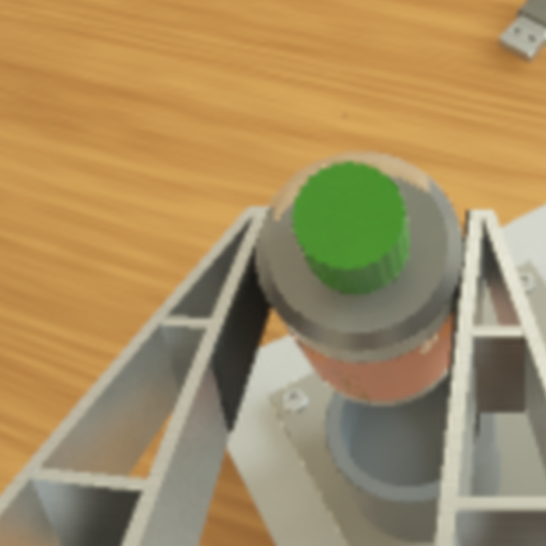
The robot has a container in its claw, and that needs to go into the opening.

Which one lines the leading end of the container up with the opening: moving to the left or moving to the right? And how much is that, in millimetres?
Left, 0.2 mm

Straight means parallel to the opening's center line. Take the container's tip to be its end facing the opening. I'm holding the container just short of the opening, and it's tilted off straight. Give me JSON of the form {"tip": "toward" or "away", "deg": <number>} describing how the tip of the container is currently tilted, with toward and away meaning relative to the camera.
{"tip": "away", "deg": 14}

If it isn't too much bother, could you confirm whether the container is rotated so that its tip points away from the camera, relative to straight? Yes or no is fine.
Yes

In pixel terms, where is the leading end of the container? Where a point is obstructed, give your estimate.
[382, 328]

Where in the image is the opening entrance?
[409, 421]

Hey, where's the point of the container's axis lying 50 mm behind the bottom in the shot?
[356, 240]

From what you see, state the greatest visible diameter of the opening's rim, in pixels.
140 px

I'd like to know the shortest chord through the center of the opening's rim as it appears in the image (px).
128 px

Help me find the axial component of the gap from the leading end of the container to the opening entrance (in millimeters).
44.7 mm

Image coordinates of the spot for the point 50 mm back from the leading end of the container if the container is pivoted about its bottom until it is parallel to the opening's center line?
[337, 163]

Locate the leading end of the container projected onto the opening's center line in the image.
[381, 326]

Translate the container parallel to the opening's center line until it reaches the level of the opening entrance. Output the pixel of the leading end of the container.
[410, 422]
